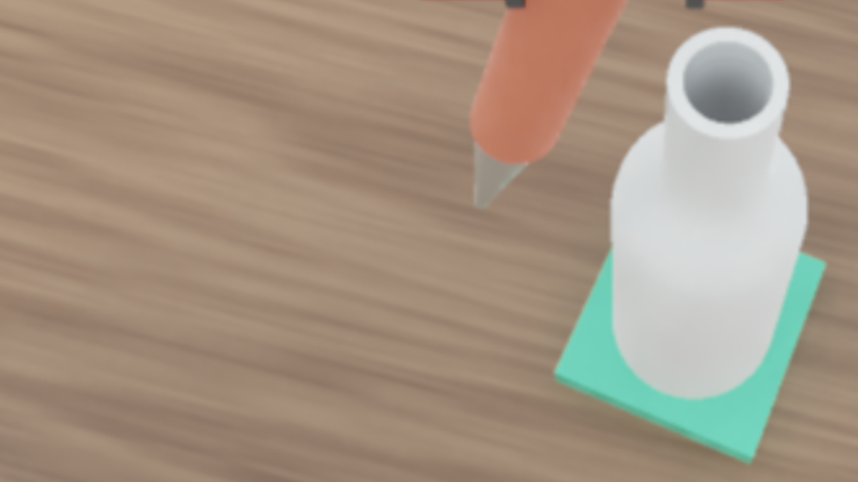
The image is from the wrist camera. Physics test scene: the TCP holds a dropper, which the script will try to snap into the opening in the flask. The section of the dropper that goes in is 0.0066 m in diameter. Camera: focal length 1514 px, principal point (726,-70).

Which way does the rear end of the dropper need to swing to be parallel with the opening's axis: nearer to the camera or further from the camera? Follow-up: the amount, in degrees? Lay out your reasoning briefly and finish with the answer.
If it were straight, the dropper would be seen about 21° from end-on
It's seen about 19° from end-on
Its rear end leans 21 - 19 = 2° nearer to the camera, so its tip points further from the camera
Answer: 2 degrees further
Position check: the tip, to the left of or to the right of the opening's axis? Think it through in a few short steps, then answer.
Tip at (480,202), opening at (728,82)
Gap along the axis ≈ 6.7 mm
Pushed straight in, it lands at (485,224)
Its miss has a component of 243.8 px to the left
Scale that way ≈ 9.2 px/mm
Offset = 243.8 / 9.2 = 26.5 mm
Answer: Left
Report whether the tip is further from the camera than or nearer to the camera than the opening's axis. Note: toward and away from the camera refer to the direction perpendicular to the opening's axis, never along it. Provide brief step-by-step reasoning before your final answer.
Tip at (480,202), opening at (728,82)
Gap along the axis ≈ 6.7 mm
Pushed straight in, it lands at (485,224)
Its miss has a component of 137.1 px nearer to the camera
Scale that way ≈ 8.58 px/mm
Offset = 137.1 / 8.58 = 16.0 mm
Answer: Nearer
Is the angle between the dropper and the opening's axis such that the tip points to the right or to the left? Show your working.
Tip at (480,202)
30 mm back along its center line: (528,91)
If it were straight, that would be at (453,77)
The difference has a component of 74.6 px to the right
At about 11.87 px/mm, that's 74.6 / 11.87 = 6.3 mm
Its rear end leans asin(6.3 / 30) = 12° that way, so its tip points to the left
Answer: Left
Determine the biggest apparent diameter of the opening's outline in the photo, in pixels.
92
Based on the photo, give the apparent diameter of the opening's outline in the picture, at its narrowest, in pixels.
83
